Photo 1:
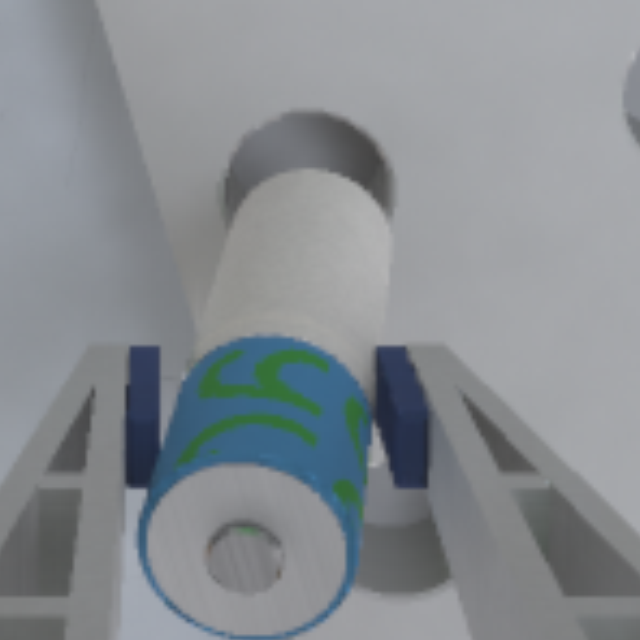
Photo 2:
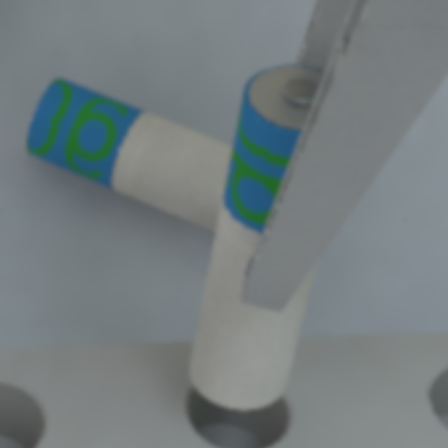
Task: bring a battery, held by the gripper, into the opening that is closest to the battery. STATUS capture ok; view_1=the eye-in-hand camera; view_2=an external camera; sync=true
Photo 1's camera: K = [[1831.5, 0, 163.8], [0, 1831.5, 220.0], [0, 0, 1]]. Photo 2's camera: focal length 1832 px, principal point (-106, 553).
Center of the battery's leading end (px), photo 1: (310, 242)
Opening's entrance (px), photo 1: (307, 194)
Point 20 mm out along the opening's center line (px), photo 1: (310, 280)
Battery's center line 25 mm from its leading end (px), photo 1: (283, 372)
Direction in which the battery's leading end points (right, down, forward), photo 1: [0.16, -0.38, 0.91]
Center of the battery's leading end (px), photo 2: (237, 375)
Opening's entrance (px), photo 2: (239, 409)
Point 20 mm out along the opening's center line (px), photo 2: (262, 323)
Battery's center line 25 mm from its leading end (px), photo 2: (266, 247)
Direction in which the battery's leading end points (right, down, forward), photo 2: [-0.01, 0.63, 0.78]
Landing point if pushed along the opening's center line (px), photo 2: (228, 409)
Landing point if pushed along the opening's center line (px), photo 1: (309, 209)

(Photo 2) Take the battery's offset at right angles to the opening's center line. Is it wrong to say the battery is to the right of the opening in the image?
Yes

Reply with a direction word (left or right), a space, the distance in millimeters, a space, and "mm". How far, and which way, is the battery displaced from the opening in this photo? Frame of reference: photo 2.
left 1.5 mm

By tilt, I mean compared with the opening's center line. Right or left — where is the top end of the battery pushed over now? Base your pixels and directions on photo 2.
It is pushed over to the left.

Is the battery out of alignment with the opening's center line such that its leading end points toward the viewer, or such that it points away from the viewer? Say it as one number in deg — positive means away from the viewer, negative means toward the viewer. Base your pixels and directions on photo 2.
-6

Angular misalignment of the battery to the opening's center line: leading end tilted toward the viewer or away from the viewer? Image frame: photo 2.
Toward

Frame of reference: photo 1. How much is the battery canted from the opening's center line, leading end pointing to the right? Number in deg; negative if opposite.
6
